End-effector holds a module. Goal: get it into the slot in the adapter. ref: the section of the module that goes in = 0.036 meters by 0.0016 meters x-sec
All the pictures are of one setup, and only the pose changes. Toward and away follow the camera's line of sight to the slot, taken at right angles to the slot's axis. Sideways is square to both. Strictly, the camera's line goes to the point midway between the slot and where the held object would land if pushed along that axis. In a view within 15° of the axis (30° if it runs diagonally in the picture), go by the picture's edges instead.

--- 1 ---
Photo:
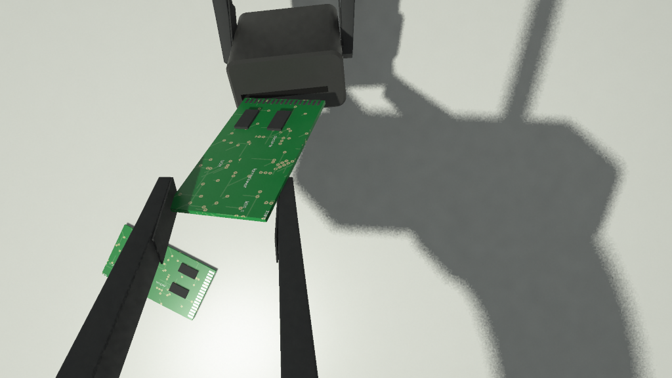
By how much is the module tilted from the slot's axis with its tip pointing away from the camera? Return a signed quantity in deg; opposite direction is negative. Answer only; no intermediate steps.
-3

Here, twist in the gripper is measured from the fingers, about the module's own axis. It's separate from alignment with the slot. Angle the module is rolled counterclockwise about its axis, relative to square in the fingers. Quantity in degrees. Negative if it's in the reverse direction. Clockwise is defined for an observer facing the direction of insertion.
11

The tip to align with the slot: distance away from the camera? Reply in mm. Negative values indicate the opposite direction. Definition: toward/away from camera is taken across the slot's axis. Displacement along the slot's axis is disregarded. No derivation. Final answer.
0.0

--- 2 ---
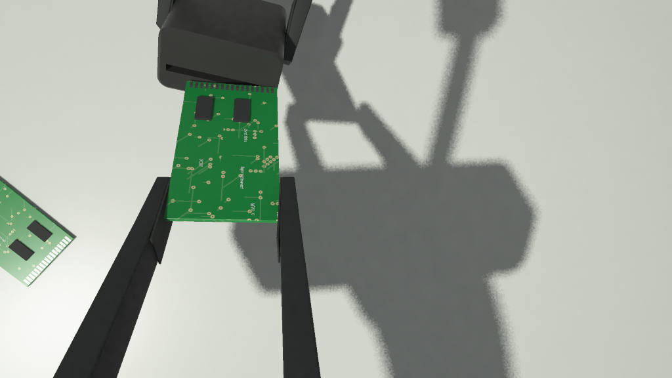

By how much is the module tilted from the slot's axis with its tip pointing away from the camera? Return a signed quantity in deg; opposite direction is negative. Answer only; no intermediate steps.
-7

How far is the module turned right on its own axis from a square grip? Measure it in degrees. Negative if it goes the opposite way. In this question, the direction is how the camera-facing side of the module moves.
7

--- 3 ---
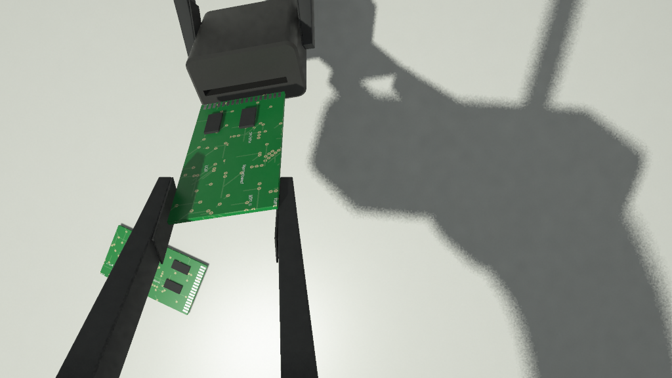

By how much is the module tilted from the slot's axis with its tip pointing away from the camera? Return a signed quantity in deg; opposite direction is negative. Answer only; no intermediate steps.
0

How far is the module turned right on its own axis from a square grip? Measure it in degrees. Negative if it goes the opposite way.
-12

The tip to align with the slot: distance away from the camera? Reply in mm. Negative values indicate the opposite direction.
-0.1

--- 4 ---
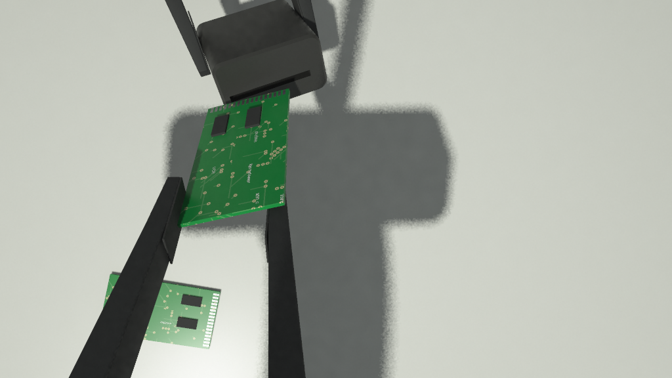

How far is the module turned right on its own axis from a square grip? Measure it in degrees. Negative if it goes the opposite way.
-17
